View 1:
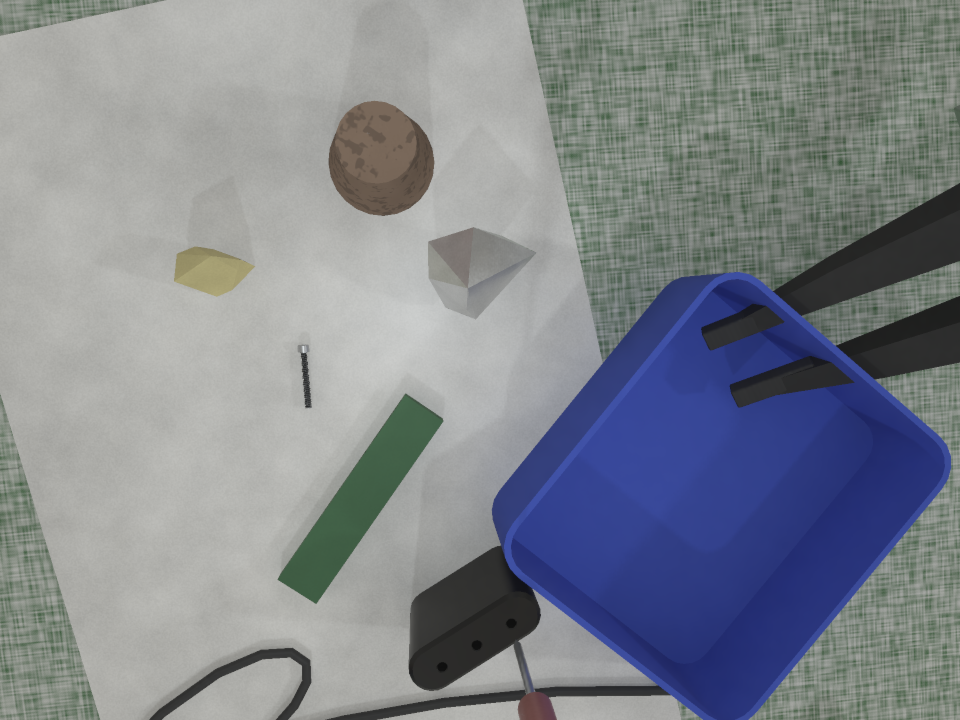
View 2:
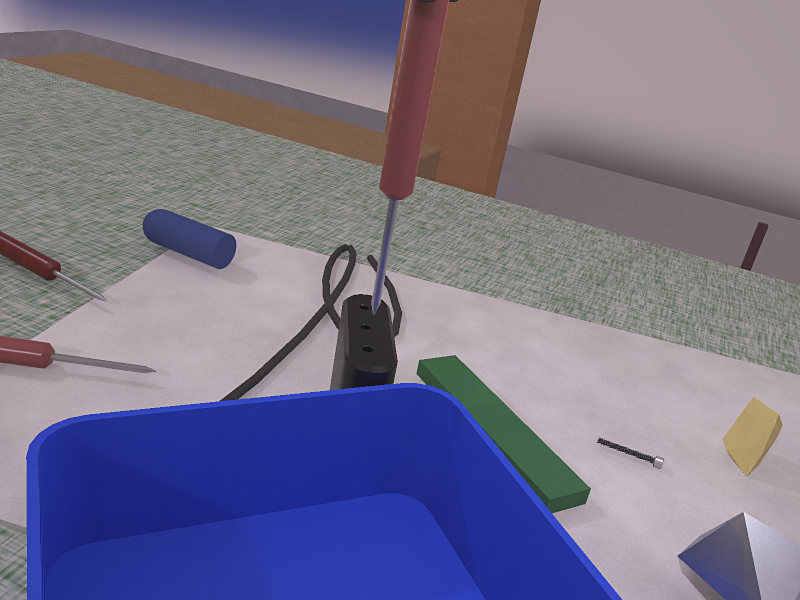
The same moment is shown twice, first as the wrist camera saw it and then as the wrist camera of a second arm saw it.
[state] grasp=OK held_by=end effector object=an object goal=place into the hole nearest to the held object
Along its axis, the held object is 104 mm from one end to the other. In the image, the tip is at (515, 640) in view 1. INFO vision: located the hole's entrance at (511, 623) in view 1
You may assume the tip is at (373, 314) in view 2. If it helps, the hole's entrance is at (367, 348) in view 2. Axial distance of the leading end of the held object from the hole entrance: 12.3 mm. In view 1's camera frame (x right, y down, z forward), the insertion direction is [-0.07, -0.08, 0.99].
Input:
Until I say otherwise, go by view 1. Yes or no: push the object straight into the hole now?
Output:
Yes. It's lined up and straight, so guide it straight in.
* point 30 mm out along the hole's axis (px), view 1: (523, 666)
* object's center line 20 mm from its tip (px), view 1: (524, 670)
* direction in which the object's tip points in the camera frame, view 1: [-0.07, -0.08, 0.99]
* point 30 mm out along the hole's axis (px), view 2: (382, 263)
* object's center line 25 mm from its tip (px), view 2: (386, 241)
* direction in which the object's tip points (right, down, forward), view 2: [-0.17, 0.88, 0.43]
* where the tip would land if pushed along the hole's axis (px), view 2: (367, 348)
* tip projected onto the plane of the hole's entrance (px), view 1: (511, 623)
